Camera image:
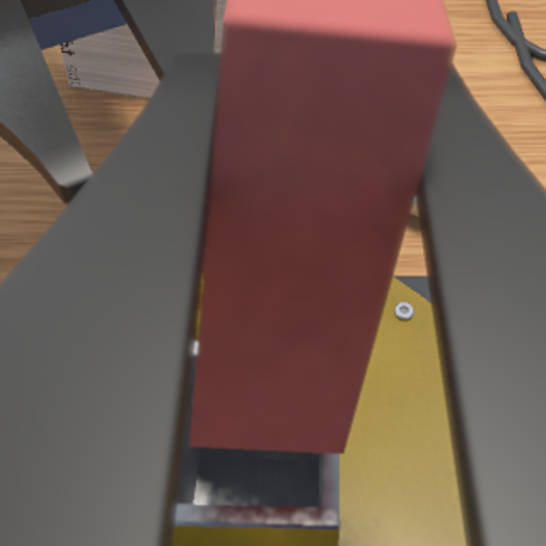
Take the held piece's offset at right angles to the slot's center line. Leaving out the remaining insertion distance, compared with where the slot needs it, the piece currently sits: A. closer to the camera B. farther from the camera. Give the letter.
B

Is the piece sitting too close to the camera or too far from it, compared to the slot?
Too far

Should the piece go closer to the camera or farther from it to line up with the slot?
Closer

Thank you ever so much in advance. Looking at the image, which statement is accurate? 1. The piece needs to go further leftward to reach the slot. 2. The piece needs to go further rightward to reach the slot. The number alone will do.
1

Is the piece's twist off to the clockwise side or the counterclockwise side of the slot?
counterclockwise

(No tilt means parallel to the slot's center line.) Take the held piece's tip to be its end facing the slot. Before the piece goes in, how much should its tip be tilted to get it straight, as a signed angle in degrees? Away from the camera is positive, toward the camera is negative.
+2.9°

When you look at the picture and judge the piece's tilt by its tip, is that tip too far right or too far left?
The tip is too far left.

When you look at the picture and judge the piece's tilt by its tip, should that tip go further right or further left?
The tip should go further right.

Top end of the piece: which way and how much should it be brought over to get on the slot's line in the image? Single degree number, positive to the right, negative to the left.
-6.9°
